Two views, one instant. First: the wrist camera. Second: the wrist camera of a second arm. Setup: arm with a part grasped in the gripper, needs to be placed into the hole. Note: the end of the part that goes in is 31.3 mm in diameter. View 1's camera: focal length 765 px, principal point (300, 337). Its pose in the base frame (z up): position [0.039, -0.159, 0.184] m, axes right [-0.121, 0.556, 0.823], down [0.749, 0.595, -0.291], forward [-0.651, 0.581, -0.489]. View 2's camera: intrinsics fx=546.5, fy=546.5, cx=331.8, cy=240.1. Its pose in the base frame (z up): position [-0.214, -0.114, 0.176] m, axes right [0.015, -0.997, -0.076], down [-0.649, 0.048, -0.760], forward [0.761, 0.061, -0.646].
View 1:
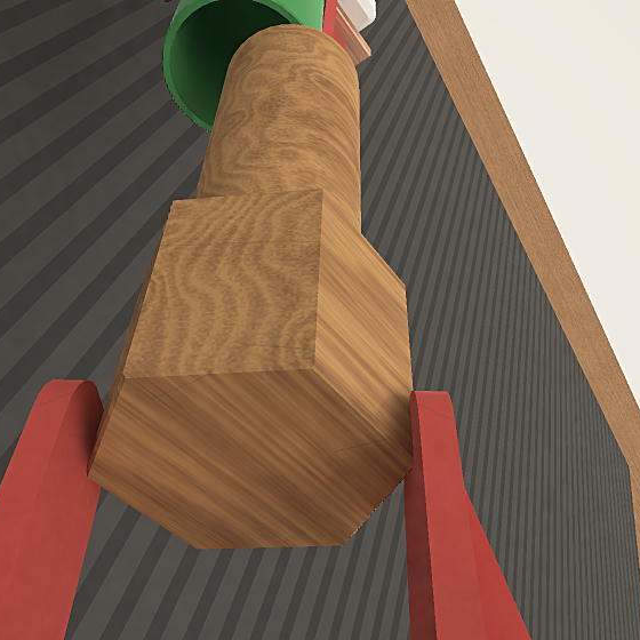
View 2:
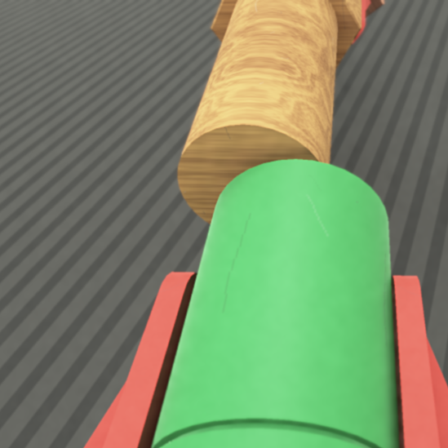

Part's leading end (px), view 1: (292, 91)
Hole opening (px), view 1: (240, 70)
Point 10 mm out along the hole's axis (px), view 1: (235, 90)
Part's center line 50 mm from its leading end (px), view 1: (277, 216)
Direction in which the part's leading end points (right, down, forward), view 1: [0.05, -0.70, 0.72]
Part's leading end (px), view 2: (253, 187)
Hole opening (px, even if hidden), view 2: (301, 226)
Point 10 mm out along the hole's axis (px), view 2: (304, 195)
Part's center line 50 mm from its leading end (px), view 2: (277, 65)
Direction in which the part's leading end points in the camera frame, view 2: [-0.03, 0.73, -0.69]
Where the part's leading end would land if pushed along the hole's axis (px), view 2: (251, 198)
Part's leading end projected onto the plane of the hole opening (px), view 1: (292, 84)
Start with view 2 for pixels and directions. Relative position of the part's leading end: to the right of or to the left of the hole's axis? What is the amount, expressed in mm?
Left, 11.3 mm
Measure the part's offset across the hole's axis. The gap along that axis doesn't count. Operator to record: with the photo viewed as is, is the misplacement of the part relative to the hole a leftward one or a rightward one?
Leftward
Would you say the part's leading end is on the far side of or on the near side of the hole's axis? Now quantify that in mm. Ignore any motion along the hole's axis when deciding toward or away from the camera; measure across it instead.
Near side, 5.9 mm
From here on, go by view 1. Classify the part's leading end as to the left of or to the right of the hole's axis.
Right
